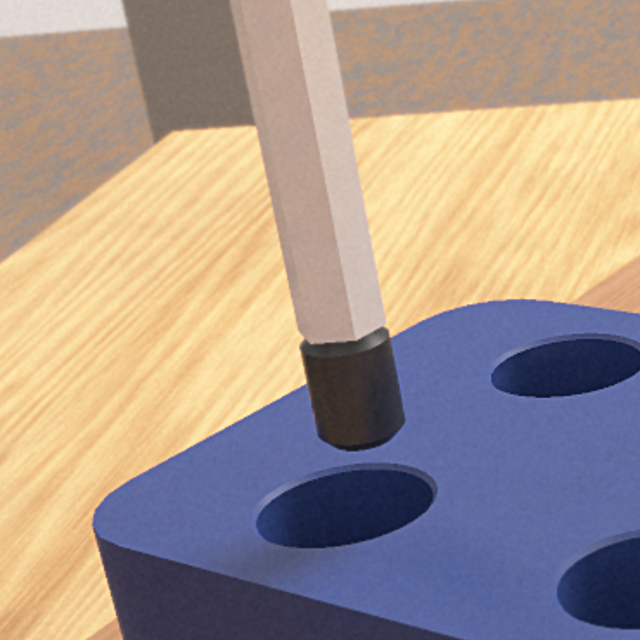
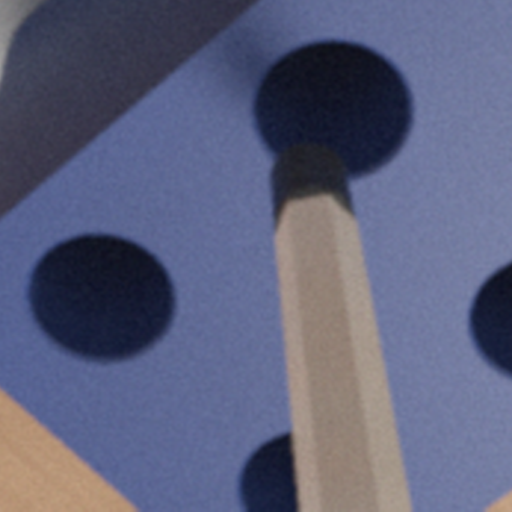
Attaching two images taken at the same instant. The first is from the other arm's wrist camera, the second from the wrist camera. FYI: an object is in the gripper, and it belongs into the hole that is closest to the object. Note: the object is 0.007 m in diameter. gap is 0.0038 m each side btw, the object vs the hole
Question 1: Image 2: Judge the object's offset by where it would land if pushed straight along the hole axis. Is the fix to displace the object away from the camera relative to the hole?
No

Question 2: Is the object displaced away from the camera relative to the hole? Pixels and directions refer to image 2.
Yes

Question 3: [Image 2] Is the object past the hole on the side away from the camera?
Yes

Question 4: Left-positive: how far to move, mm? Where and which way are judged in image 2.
-3.1 mm
